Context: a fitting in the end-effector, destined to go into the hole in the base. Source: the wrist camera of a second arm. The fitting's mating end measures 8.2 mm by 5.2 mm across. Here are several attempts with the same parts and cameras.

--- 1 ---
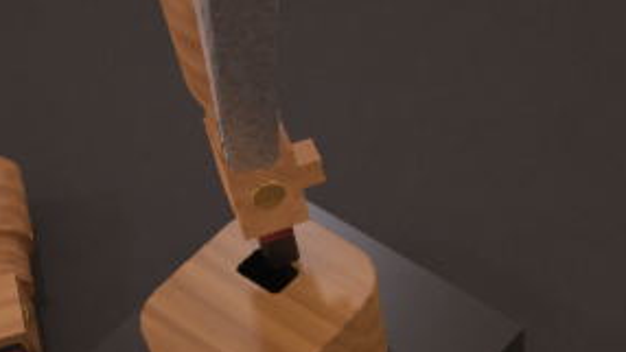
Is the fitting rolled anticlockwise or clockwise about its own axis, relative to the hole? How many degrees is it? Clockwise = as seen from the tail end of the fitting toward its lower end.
Clockwise, 31 degrees

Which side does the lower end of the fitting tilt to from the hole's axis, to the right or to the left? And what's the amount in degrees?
0 degrees

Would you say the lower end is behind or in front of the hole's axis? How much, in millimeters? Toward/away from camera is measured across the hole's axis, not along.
Behind, 2.8 mm

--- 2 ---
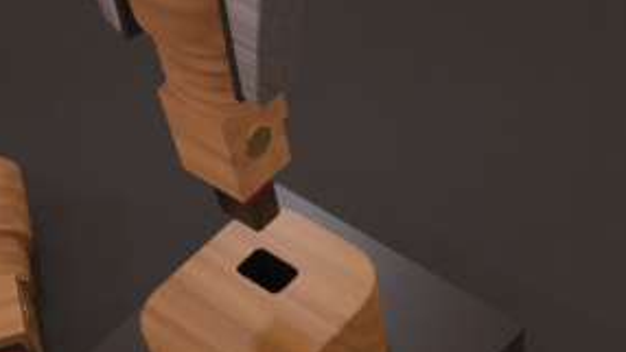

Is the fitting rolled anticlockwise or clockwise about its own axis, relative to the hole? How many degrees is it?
0 degrees

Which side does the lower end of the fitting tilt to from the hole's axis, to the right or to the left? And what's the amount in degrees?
0 degrees

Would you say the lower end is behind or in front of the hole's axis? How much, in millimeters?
0.0 mm

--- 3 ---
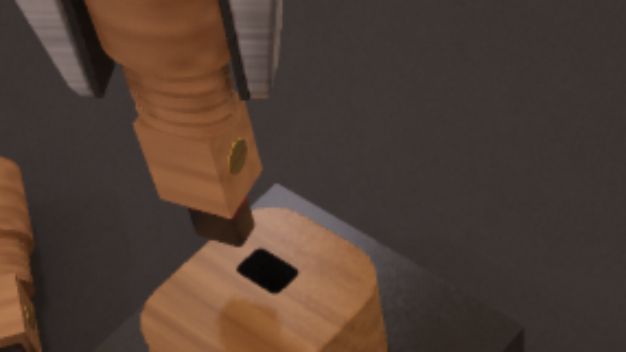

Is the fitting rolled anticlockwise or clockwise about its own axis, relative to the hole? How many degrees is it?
Anticlockwise, 16 degrees

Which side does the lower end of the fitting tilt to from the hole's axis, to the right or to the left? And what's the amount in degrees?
0 degrees

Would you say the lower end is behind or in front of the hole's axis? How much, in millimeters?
Behind, 2.0 mm

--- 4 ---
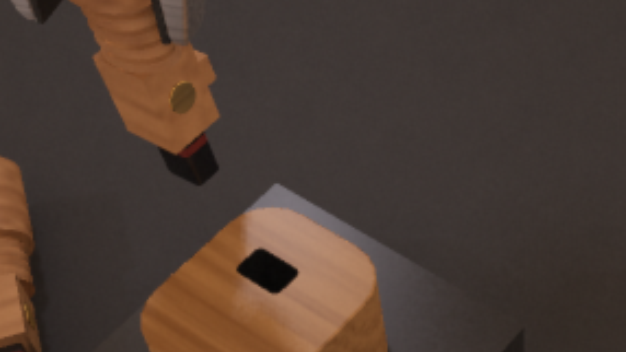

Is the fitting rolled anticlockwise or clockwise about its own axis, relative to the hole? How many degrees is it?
Clockwise, 1 degree

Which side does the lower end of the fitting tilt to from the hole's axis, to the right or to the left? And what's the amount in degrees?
Right, 5 degrees

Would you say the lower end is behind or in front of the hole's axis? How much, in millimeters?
Behind, 24.6 mm

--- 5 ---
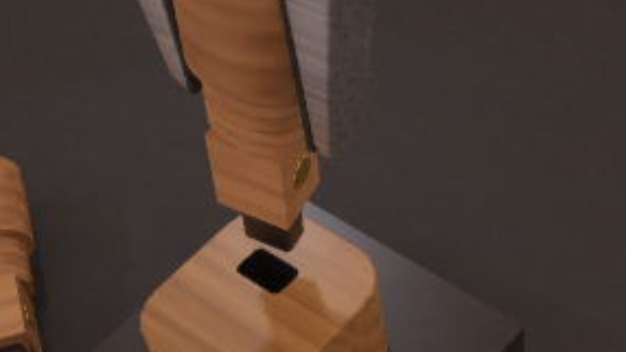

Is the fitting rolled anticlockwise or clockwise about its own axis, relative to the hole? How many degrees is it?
Anticlockwise, 14 degrees

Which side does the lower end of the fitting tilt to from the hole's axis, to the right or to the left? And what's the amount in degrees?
Left, 4 degrees

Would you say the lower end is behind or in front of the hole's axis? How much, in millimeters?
Behind, 1.8 mm

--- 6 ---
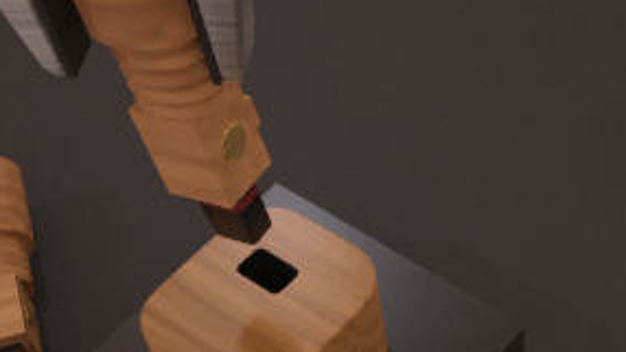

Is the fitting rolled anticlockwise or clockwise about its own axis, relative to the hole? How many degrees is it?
Anticlockwise, 9 degrees

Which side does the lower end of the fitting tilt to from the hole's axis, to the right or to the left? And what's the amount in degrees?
Right, 7 degrees

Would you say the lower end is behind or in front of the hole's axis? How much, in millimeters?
In front, 1.1 mm

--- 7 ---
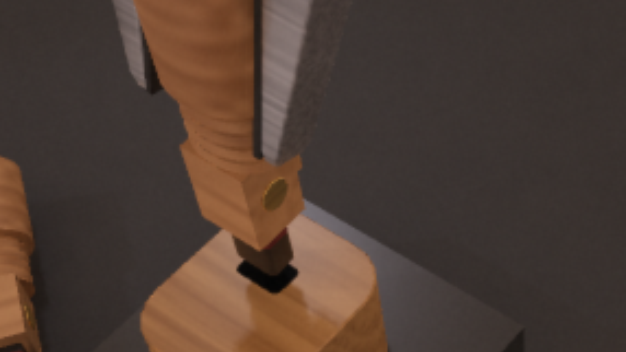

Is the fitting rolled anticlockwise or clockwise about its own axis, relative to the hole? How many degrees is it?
0 degrees

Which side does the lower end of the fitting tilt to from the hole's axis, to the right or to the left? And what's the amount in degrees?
0 degrees

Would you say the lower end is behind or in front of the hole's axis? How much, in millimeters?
In front, 0.2 mm

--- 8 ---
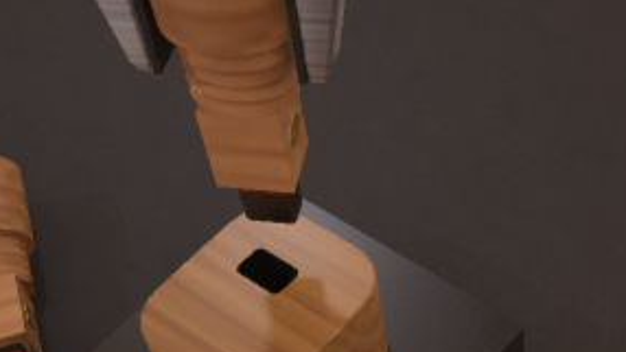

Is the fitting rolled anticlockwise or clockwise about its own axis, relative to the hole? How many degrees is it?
Anticlockwise, 29 degrees

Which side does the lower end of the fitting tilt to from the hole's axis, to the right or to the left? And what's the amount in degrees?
0 degrees

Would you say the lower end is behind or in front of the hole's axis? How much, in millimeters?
Behind, 3.9 mm
